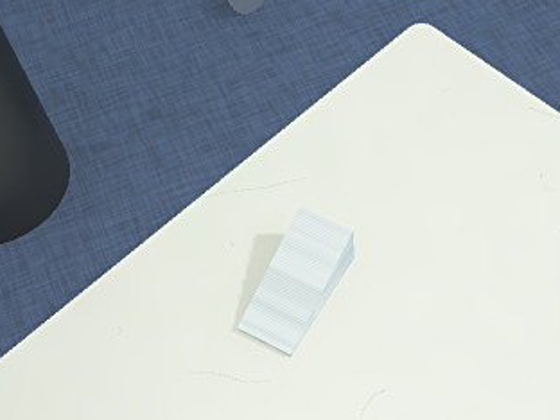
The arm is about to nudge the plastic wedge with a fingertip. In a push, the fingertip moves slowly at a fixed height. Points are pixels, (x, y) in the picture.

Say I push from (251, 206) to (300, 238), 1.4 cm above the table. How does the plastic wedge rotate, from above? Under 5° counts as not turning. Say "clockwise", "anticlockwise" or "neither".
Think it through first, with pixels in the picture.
In the picture, it goes mostly right.
The center of mass is at (304, 272). Projected to the push's height, it's at (303, 264).
The push's line passes above the center of mass.
Pushing right, above the center of mass, turns it clockwise.
Answer: clockwise
